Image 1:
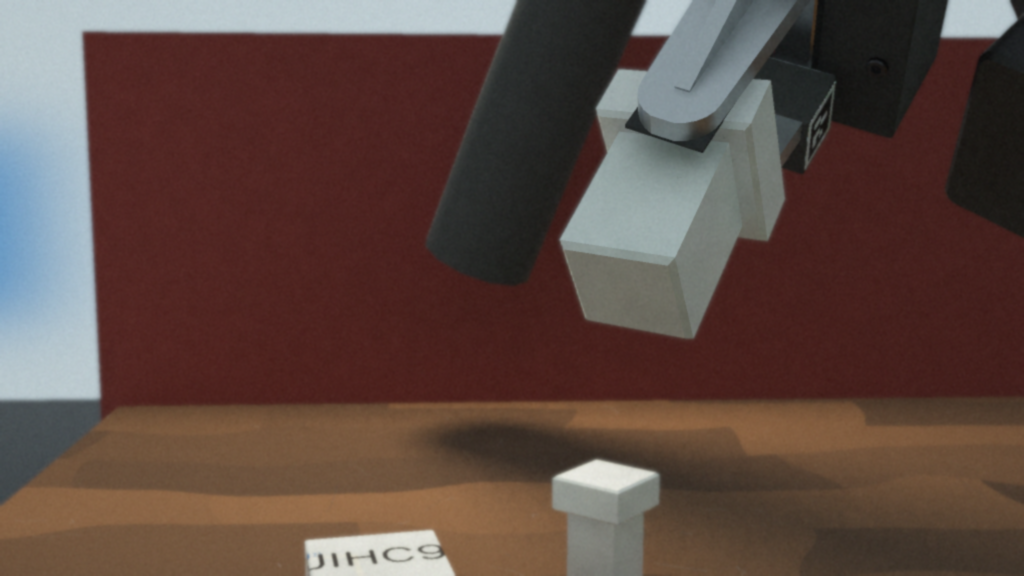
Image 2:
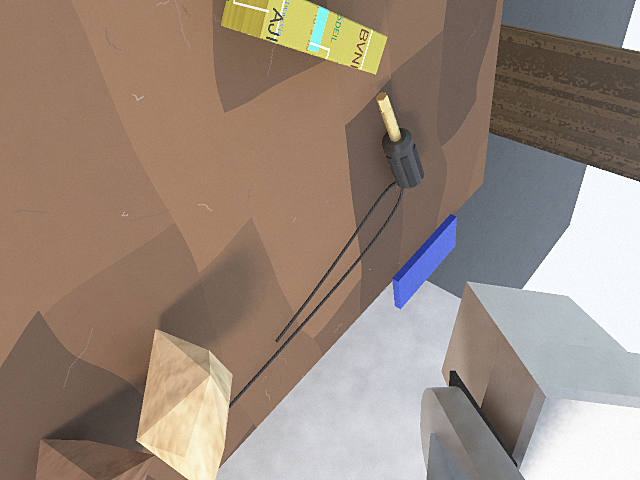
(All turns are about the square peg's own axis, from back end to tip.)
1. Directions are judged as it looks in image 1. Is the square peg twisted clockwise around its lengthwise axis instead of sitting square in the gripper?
no
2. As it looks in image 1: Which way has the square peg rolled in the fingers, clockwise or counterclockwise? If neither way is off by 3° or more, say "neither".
counterclockwise
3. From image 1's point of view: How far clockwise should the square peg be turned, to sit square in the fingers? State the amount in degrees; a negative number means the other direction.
9
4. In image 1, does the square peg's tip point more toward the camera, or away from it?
toward
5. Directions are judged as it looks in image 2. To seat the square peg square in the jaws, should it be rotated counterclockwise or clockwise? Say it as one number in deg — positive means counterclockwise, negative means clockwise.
9
